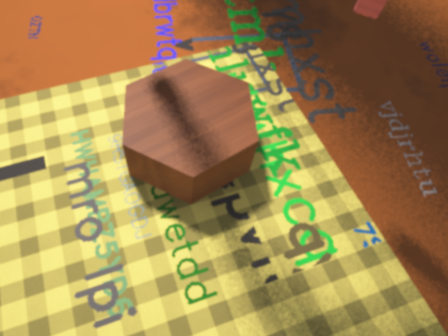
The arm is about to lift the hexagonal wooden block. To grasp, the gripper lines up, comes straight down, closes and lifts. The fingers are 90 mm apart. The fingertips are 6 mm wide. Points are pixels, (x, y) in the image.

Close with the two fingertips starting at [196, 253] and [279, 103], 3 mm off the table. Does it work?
No
